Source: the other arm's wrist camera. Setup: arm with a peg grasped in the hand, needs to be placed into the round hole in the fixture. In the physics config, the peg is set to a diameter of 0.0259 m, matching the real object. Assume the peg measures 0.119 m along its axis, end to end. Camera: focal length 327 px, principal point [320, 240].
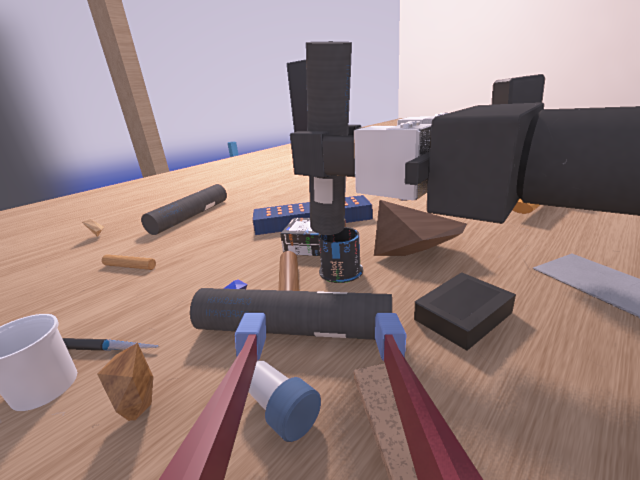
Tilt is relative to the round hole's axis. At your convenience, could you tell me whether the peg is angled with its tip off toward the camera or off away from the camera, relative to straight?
Away

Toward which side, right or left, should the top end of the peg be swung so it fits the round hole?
left

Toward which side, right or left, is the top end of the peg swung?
right

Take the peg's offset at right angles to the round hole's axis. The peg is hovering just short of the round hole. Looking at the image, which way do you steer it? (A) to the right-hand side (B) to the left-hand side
A

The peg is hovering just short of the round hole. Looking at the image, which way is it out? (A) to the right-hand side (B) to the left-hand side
B

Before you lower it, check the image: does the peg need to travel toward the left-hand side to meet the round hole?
No
